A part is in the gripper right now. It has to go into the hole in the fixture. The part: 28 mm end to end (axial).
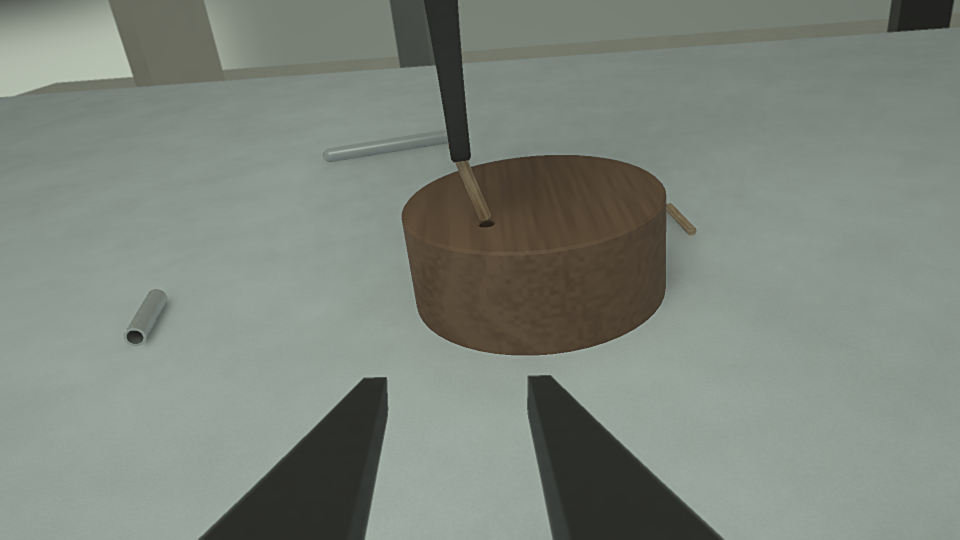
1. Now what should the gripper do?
Swing the part's upper end 15° to the right and 8° further from the camera, pivoting on its tip. Then guide it straight in.
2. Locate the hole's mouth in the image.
(486, 223)
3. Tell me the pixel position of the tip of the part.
(485, 217)
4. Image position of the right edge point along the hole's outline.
(494, 223)
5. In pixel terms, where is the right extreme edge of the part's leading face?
(491, 215)
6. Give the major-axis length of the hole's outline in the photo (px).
15
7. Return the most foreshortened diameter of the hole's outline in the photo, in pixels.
6
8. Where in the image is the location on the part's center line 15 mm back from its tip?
(469, 179)
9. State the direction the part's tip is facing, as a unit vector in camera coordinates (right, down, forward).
[0.35, 0.76, 0.54]
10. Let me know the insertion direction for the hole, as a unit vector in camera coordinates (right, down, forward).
[0.11, 0.89, 0.44]
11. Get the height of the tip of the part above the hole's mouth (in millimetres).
2.4
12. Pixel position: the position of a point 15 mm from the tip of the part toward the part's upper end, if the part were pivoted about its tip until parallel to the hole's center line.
(480, 174)
